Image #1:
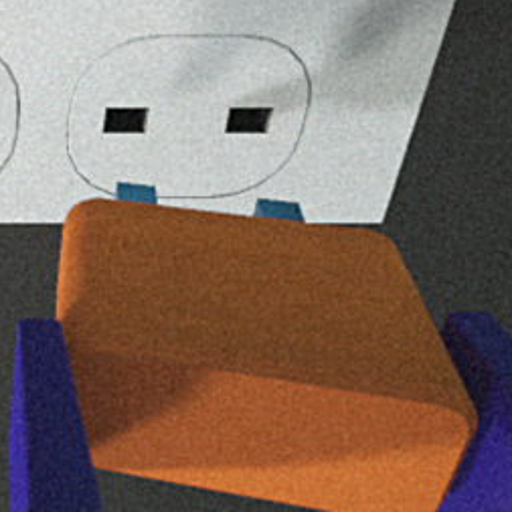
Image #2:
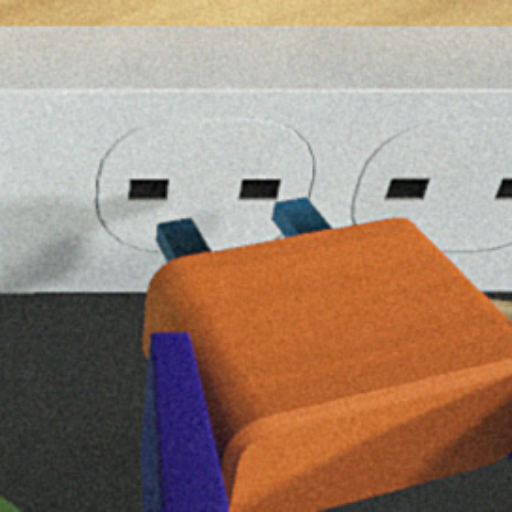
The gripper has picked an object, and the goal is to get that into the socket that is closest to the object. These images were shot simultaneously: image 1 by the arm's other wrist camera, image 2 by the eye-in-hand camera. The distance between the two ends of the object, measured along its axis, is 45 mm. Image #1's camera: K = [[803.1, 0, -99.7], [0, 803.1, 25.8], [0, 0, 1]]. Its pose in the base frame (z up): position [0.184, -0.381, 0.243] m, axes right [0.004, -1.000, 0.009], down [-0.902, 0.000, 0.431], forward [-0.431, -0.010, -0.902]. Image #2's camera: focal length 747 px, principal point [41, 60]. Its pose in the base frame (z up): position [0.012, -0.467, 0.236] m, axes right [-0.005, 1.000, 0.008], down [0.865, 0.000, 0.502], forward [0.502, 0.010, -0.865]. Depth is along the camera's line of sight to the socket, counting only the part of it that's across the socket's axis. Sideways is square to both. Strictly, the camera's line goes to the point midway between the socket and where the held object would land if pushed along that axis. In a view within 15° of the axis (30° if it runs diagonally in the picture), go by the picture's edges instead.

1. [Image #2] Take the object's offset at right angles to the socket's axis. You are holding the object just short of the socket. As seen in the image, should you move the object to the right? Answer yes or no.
No
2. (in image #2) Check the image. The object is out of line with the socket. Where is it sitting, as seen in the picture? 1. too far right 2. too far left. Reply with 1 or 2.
1
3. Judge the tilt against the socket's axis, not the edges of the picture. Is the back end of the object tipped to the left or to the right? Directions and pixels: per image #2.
right
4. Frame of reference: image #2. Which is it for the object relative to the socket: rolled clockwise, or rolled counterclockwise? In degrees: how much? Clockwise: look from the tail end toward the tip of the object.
Counterclockwise, 1.0°
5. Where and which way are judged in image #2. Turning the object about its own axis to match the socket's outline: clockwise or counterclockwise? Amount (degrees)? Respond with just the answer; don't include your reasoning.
Clockwise, 1.0°
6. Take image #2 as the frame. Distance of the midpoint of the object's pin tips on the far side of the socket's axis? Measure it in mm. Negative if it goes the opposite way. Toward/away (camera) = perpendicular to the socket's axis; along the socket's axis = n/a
-5.4
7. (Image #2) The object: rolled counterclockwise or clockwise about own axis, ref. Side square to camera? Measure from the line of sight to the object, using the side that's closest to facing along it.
Clockwise
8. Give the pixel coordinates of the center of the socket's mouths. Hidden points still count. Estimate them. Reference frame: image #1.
[187, 120]
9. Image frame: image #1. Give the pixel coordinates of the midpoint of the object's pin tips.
[203, 199]
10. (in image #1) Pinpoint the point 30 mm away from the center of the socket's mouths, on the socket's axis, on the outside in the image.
[255, 232]
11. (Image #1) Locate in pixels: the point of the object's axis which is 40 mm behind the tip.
[242, 403]
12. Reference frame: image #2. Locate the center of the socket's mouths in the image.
[204, 189]
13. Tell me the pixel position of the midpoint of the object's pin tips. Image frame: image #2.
[230, 216]
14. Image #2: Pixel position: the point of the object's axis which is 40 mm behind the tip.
[366, 416]
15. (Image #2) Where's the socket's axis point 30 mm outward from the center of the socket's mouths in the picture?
[240, 309]
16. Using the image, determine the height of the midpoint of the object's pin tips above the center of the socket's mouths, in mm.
14.5 mm
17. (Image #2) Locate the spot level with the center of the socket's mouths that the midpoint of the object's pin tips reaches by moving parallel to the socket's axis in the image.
[213, 165]
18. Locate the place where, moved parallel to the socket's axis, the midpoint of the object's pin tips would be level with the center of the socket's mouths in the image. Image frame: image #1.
[175, 149]
